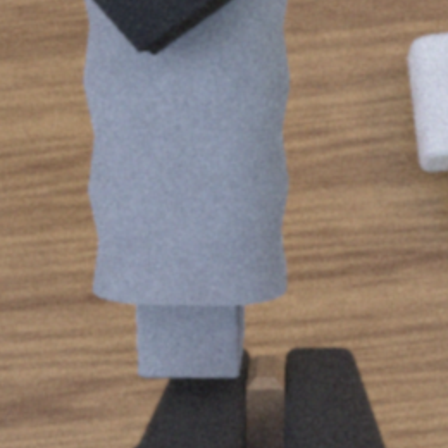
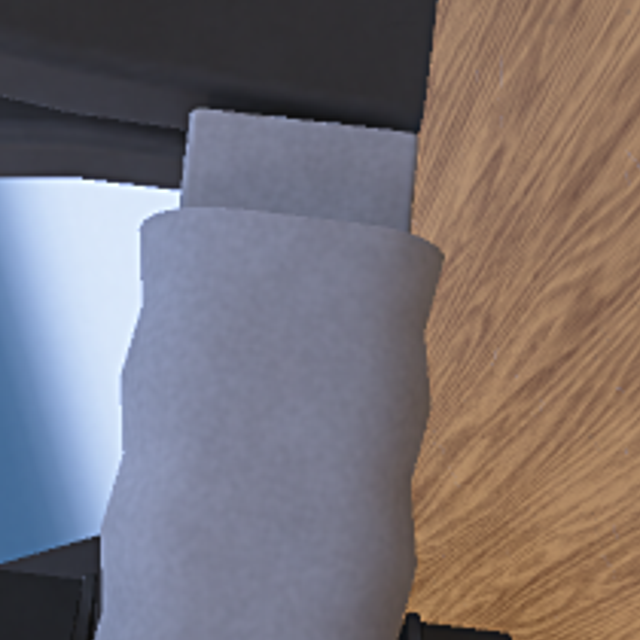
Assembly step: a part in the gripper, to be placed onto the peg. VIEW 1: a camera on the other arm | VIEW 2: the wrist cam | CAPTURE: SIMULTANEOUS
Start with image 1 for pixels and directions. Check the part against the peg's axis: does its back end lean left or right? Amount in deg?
0°
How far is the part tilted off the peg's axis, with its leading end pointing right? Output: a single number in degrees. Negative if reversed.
0
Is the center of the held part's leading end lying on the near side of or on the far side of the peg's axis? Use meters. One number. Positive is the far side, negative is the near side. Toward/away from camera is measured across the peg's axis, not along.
-0.0002
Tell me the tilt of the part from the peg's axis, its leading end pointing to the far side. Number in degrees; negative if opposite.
0
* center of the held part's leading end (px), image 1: (194, 354)
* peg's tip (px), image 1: (266, 365)
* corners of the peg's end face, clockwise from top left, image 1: (258, 354), (276, 355), (275, 377), (256, 377)
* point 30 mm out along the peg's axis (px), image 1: (268, 121)
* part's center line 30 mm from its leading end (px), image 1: (191, 106)
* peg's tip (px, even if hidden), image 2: (296, 169)
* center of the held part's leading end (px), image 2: (298, 147)
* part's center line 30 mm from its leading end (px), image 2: (257, 514)
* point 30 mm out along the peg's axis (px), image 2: (259, 507)
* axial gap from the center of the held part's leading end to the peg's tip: 0.0016 m
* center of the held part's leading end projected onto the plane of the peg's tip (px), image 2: (300, 129)
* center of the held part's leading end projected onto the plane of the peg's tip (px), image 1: (194, 366)
